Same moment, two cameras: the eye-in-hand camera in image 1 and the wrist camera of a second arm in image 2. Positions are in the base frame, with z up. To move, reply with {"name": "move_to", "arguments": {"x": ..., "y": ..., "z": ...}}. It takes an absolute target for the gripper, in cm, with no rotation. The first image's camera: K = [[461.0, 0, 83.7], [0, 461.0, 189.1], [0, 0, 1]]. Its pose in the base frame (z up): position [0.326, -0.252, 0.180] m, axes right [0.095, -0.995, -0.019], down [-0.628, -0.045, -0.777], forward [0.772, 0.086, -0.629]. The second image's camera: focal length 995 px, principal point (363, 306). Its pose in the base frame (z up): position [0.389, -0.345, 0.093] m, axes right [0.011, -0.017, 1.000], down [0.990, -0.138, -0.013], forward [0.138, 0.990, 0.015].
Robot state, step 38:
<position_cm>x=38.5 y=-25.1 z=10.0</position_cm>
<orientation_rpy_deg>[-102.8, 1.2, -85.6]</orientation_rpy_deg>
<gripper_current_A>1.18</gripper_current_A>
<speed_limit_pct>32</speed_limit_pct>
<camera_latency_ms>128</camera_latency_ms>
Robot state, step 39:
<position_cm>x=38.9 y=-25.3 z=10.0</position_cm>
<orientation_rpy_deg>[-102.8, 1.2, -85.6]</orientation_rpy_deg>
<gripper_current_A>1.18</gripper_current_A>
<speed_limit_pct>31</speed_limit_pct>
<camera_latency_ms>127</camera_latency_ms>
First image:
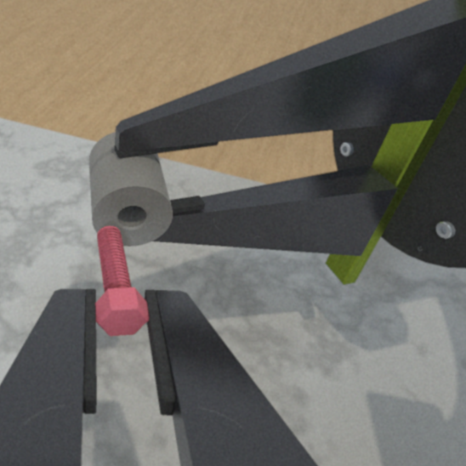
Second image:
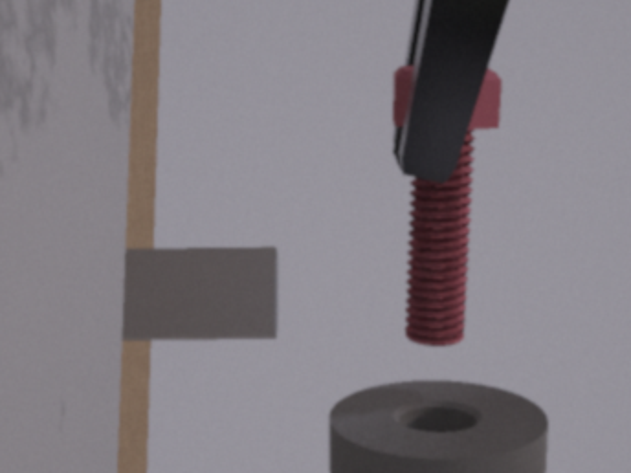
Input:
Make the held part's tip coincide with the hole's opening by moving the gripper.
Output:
{"name": "move_to", "arguments": {"x": 39.5, "y": -25.9, "z": 10.0}}

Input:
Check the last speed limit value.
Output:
31%
